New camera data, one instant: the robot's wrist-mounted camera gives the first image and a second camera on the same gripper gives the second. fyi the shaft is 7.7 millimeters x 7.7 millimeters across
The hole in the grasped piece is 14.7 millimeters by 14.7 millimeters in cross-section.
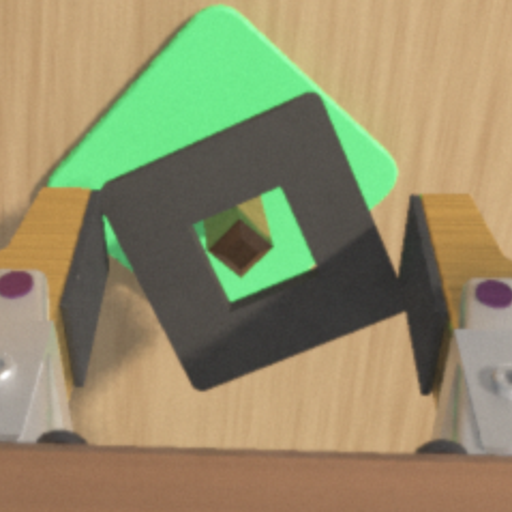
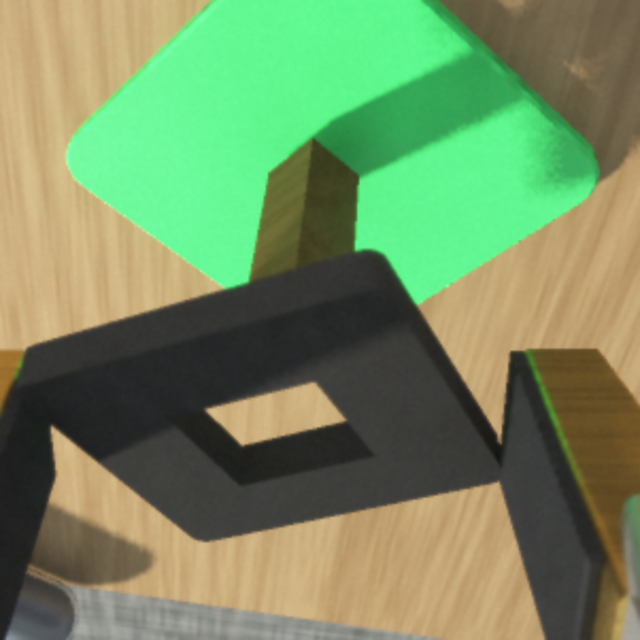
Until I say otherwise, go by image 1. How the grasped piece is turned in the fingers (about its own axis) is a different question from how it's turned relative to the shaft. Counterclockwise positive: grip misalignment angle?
+25°
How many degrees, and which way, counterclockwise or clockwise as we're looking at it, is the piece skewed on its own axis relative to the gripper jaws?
25 degrees counterclockwise
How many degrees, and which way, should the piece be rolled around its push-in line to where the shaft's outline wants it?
22° counterclockwise.
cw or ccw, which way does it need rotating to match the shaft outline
ccw
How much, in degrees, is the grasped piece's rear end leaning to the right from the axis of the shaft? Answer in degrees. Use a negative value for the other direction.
-4
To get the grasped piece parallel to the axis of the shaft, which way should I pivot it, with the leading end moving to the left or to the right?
left
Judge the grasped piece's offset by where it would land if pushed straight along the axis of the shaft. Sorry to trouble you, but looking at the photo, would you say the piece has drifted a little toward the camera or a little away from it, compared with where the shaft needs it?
toward
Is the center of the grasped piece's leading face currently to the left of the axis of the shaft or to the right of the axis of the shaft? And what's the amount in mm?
right, 2 mm
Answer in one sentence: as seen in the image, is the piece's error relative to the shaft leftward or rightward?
Its error is rightward.
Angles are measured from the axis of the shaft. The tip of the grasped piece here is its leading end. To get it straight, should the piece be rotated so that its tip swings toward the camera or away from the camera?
Toward the camera
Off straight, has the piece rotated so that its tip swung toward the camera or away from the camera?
Away from the camera
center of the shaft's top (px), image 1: (241, 254)
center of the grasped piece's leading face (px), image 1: (254, 242)
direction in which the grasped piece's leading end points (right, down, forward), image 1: [0.04, -0.29, 0.96]
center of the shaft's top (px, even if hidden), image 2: (295, 321)
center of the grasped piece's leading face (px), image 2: (274, 396)
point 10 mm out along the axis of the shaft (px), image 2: (285, 403)
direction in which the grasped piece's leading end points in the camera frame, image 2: [0.00, -0.67, 0.74]
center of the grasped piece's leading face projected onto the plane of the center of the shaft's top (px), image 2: (280, 352)
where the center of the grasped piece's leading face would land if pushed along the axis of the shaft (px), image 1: (251, 226)
